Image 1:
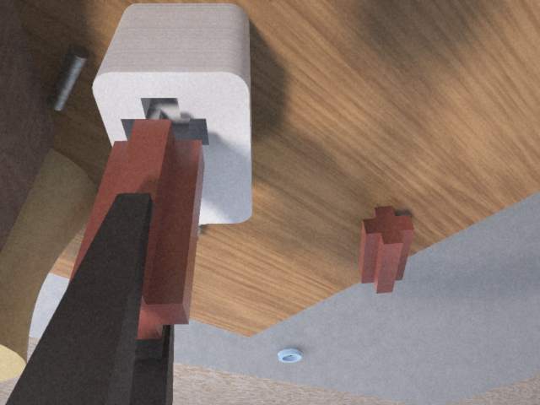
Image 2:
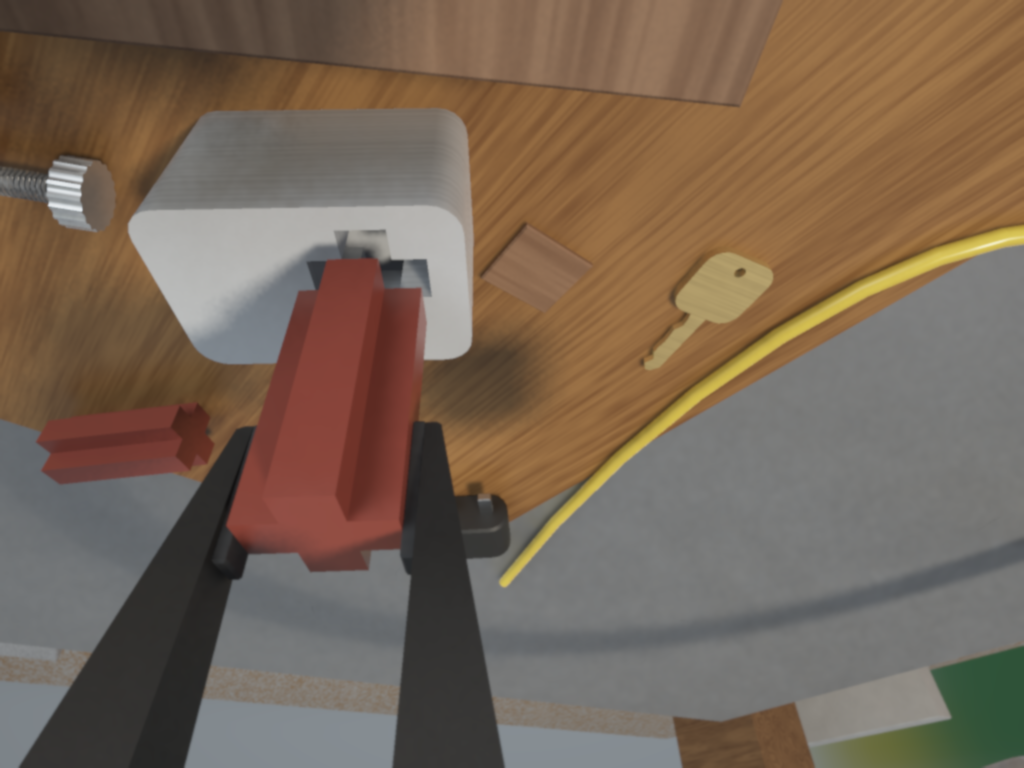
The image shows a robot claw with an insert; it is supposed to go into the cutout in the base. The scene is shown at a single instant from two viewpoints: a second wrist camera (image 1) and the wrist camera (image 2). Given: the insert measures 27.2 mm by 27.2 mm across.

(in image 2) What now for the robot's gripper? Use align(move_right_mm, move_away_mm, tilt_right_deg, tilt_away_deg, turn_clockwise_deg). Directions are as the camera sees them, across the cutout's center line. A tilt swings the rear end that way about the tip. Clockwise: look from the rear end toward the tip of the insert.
align(0.2, 0.3, 0, 0, 0)
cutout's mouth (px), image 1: [166, 132]
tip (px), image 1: [161, 153]
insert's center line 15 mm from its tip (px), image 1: [154, 186]
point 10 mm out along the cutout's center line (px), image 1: [162, 152]
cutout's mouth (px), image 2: [371, 279]
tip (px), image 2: [364, 307]
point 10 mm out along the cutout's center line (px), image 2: [365, 307]
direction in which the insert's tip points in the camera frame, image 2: [-0.04, -0.76, 0.65]
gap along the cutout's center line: 0.010 m
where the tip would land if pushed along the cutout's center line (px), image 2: [370, 278]
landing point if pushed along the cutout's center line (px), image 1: [165, 132]
